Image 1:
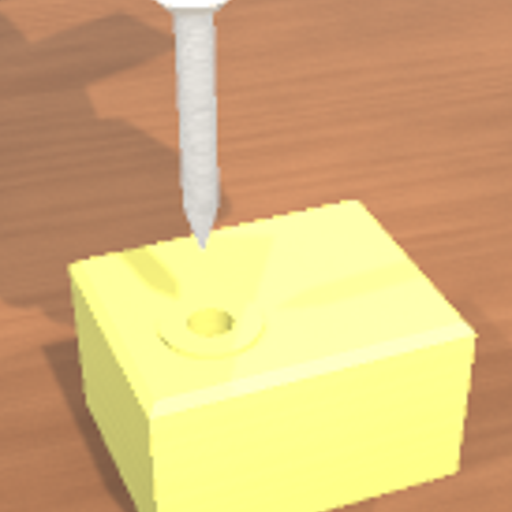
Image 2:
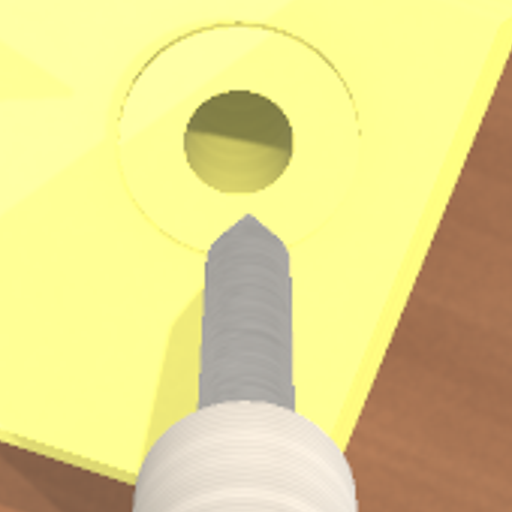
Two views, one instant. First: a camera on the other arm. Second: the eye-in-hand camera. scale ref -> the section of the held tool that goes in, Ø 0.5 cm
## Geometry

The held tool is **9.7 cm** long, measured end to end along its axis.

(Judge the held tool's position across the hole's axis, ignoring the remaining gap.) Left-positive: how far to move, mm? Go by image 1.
-0.8 mm

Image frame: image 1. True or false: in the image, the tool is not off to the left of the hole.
False

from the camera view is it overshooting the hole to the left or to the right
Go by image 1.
to the left
